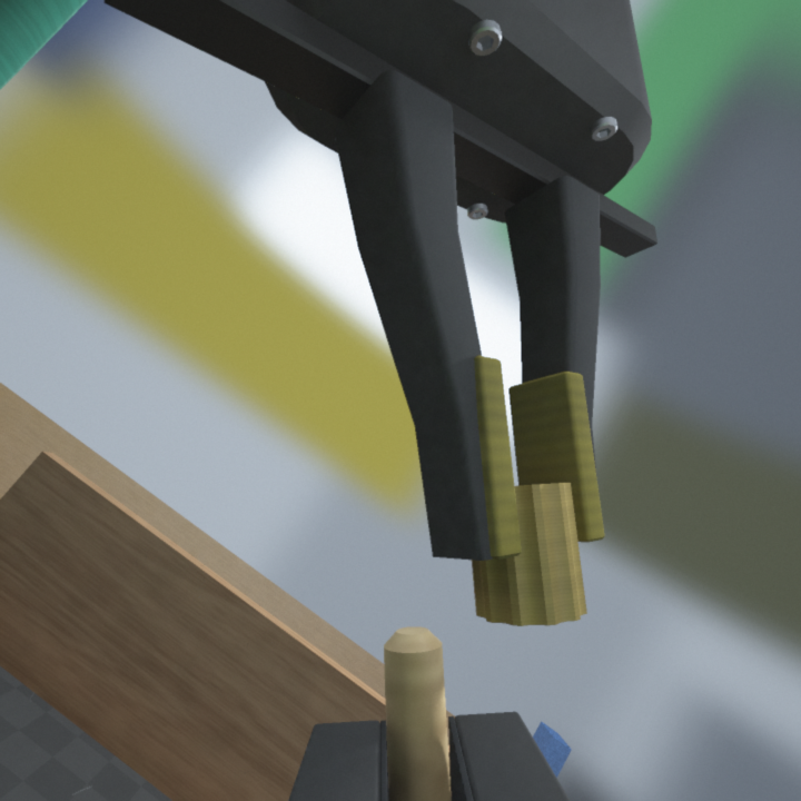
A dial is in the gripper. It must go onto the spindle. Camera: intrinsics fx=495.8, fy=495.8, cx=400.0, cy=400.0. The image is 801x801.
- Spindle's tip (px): [412, 630]
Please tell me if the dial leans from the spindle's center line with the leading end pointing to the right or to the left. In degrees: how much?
1° right
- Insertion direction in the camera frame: [0.04, 0.98, -0.21]
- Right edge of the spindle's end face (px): [428, 630]
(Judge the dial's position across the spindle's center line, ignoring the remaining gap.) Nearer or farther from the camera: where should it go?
nearer
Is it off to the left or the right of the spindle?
right
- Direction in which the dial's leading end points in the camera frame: [0.06, 0.98, -0.19]
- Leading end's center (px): [530, 612]
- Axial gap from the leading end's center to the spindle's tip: 0 mm
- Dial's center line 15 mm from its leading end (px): [520, 519]
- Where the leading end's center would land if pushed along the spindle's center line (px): [530, 614]
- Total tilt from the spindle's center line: 2°
